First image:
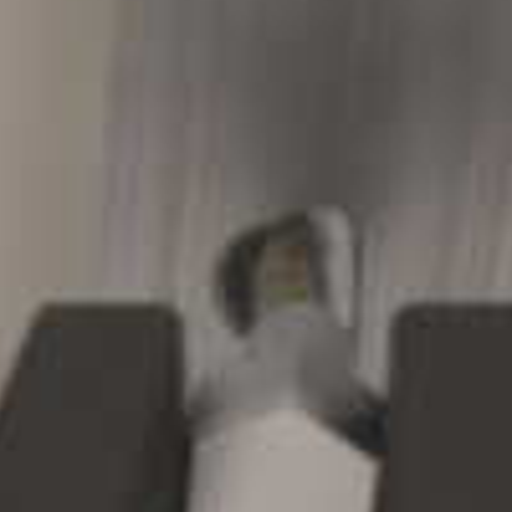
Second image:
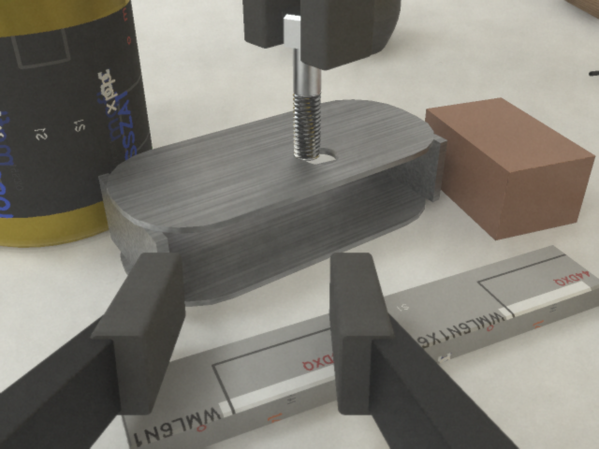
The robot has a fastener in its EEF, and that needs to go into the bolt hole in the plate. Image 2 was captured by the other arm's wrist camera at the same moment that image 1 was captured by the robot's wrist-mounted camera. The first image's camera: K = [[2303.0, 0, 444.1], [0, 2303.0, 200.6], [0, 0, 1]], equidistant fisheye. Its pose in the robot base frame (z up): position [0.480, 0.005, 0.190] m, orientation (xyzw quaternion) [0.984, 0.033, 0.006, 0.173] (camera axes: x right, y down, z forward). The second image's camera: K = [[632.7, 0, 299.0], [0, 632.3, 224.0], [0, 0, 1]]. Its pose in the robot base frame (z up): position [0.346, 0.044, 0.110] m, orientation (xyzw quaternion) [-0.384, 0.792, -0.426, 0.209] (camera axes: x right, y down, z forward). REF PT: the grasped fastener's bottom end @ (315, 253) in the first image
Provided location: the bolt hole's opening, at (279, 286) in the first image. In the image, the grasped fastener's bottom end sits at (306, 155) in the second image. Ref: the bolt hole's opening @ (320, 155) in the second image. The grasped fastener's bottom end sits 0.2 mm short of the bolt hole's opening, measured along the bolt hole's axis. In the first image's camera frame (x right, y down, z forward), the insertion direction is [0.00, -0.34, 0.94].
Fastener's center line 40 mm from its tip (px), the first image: (282, 491)
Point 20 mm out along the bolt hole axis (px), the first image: (260, 395)
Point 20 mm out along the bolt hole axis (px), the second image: (322, 90)
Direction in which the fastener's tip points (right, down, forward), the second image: [0.00, 0.84, 0.55]
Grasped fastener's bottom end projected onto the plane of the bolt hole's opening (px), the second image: (306, 155)
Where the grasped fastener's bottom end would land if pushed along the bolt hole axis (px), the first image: (316, 252)
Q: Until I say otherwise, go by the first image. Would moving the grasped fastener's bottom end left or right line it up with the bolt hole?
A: Left
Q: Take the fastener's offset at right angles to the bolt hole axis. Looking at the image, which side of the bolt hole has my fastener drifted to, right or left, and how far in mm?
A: Right, 2 mm
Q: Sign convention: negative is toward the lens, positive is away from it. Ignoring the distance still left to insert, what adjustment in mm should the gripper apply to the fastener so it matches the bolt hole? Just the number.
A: 3
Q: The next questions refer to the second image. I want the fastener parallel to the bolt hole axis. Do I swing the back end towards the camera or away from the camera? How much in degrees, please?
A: 0°
